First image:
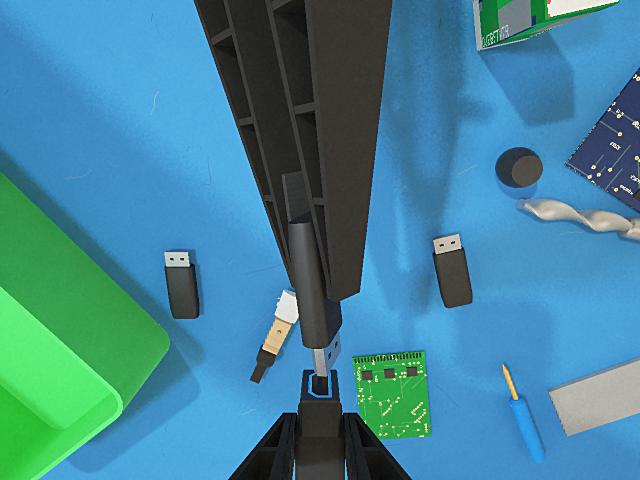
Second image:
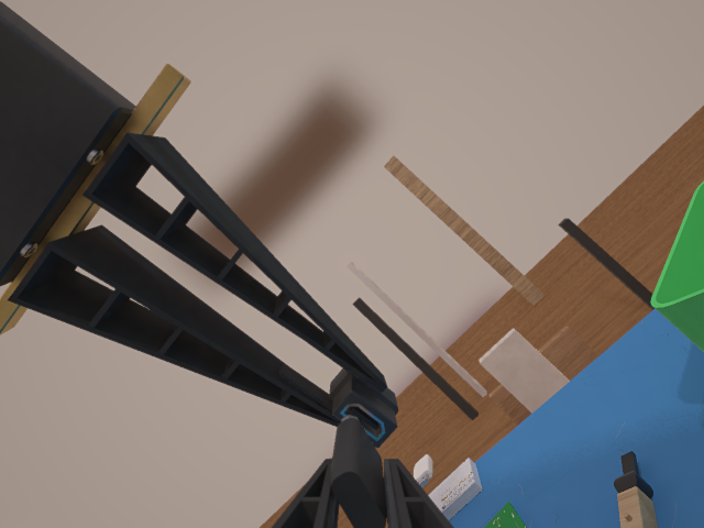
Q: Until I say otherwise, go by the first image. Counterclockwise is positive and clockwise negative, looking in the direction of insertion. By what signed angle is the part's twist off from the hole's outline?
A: -19.6°
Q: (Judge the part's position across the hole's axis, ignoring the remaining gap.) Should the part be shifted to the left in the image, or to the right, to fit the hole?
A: It should be shifted to the left.
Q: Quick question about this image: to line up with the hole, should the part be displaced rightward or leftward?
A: It should be displaced leftward.
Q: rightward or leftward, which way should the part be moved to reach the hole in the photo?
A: leftward
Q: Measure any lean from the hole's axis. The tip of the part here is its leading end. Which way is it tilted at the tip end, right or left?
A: right
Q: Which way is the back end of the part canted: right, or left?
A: It's canted left.
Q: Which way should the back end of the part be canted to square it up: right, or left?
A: It should be canted right.
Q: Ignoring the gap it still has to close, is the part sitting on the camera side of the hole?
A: Yes
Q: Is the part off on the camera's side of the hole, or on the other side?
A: the camera's side
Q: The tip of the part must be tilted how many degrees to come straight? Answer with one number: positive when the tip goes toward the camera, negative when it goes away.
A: +7.4°
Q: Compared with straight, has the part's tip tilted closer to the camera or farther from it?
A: Farther from the camera.
